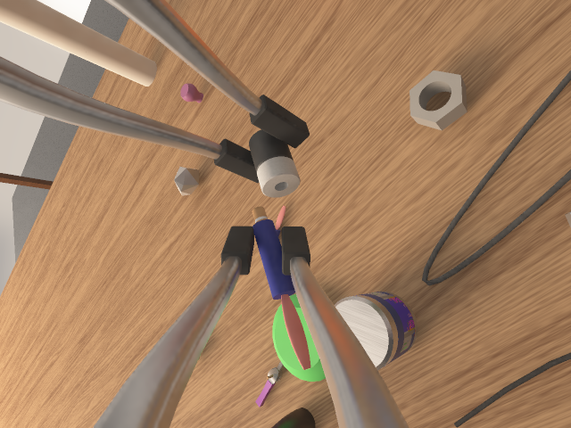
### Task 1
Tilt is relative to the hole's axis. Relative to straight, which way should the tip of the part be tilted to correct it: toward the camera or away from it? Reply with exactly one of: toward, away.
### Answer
away
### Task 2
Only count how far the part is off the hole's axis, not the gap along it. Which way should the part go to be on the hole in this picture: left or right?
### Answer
right
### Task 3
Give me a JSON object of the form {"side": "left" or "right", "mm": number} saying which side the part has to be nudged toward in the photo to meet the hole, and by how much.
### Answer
{"side": "right", "mm": 11.0}
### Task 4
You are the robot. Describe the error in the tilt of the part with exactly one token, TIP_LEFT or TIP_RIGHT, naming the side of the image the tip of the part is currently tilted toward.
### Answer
TIP_LEFT
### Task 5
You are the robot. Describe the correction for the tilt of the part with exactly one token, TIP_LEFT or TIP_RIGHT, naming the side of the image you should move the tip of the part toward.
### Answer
TIP_RIGHT
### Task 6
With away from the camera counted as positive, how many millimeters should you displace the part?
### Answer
-8.0 mm
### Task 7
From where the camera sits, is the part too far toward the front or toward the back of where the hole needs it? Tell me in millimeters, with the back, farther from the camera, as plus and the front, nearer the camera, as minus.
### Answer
+8.0 mm
